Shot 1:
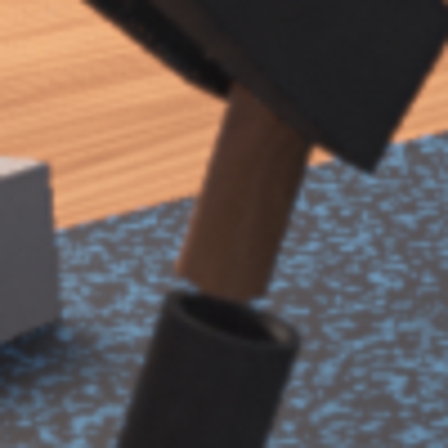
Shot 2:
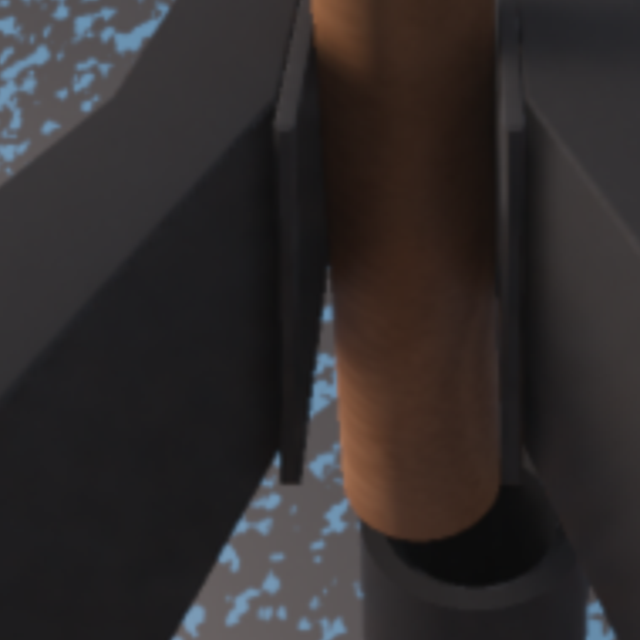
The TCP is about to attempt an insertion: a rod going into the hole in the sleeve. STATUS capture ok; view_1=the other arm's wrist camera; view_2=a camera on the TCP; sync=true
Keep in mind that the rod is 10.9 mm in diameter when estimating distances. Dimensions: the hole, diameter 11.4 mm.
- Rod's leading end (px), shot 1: (220, 282)
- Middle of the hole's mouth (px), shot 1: (233, 319)
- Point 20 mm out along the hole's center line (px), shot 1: (289, 153)
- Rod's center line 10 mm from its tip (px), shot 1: (246, 199)
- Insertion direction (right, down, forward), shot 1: [-0.32, 0.94, 0.13]
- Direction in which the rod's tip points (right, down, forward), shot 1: [-0.31, 0.94, 0.12]
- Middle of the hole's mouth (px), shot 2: (475, 510)
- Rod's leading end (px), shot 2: (421, 475)
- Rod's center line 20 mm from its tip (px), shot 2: (414, 270)
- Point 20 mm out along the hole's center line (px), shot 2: (476, 309)
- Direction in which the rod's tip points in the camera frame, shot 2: [0.02, 0.83, 0.56]
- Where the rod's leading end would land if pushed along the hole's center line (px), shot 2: (422, 501)
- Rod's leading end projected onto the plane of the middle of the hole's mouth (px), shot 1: (212, 305)
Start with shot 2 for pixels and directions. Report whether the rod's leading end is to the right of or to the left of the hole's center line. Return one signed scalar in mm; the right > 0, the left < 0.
-3.7
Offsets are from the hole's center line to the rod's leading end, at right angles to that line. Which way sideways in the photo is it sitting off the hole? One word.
left
